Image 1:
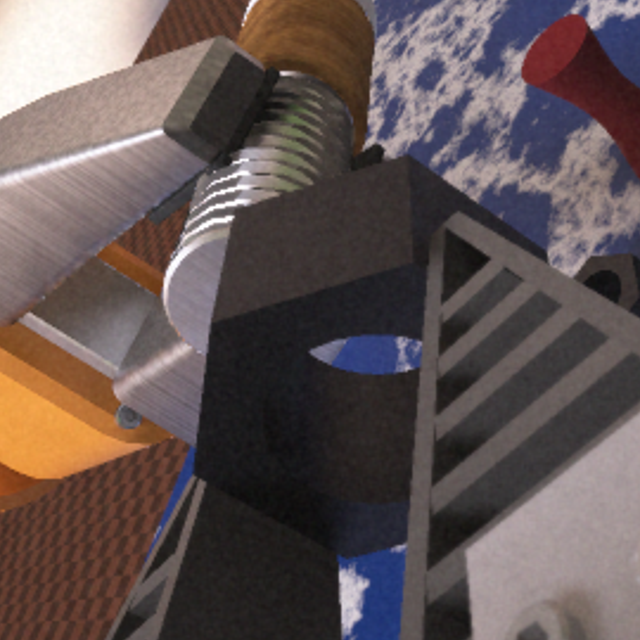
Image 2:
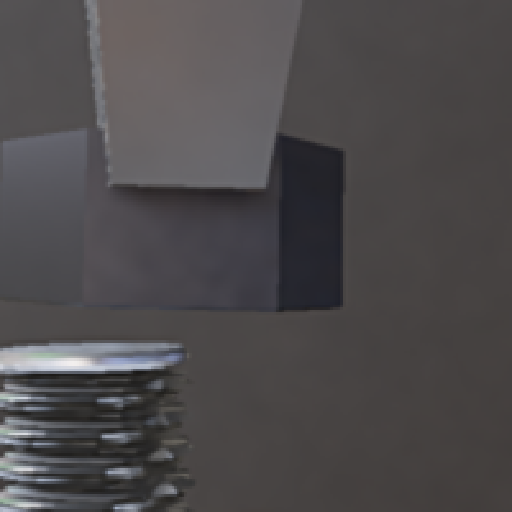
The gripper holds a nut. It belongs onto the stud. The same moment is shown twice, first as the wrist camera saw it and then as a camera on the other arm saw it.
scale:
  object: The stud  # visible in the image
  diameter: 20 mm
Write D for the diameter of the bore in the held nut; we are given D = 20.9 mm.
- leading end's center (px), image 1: (377, 299)
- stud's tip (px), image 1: (248, 304)
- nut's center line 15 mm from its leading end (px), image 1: (377, 406)
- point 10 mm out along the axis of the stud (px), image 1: (234, 366)
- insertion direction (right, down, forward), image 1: [0.03, -0.41, 0.91]
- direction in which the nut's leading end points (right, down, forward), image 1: [0.00, -0.45, 0.89]
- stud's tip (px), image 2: (89, 347)
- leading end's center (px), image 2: (169, 304)
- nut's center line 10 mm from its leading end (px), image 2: (171, 210)
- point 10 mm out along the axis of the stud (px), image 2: (87, 244)
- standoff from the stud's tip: 4 mm
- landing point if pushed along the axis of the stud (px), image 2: (170, 340)
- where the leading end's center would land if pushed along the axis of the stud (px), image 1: (378, 277)
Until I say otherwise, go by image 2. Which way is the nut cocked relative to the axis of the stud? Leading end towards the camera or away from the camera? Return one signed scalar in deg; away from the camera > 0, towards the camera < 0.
+1
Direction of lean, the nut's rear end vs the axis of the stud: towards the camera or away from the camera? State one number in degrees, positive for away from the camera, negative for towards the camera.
-1
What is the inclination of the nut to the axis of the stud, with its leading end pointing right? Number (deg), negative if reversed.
-3
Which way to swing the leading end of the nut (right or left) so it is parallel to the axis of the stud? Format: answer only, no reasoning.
right
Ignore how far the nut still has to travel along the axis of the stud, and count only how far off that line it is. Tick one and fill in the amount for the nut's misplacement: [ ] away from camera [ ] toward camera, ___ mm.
Away from camera, 12 mm
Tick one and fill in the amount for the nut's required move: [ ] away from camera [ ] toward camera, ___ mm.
Toward camera, 12 mm
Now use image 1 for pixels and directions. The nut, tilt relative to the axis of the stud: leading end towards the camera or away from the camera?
towards
